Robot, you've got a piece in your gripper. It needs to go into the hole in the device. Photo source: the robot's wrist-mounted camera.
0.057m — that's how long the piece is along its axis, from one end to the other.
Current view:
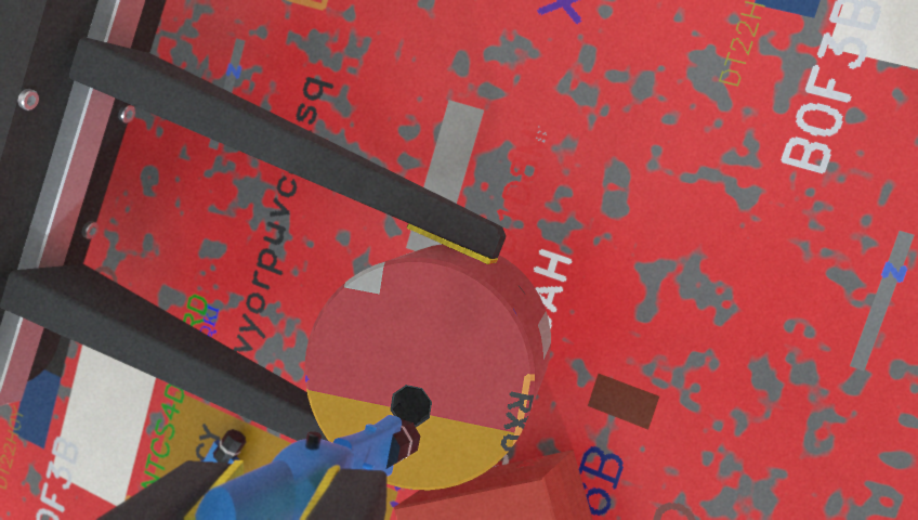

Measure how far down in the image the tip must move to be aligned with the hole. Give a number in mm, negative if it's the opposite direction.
-0.4
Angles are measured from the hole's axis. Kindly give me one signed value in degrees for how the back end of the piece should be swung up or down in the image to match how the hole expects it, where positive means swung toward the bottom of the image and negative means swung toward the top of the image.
+3.2°
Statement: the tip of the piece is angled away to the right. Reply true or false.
true
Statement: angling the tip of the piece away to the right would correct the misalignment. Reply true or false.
false
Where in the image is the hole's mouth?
(410, 406)
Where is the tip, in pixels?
(403, 437)
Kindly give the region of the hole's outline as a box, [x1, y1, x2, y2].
[392, 387, 429, 425]
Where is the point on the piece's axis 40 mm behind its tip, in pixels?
(286, 498)
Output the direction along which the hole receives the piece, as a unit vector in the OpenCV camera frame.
[0.17, -0.08, 0.98]
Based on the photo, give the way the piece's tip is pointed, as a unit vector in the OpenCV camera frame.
[0.34, -0.02, 0.94]
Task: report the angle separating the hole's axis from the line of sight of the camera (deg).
18.8 deg
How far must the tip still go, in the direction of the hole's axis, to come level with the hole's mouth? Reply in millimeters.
21.1 mm
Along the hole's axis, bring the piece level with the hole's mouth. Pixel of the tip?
(427, 408)
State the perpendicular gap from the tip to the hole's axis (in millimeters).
3.4 mm
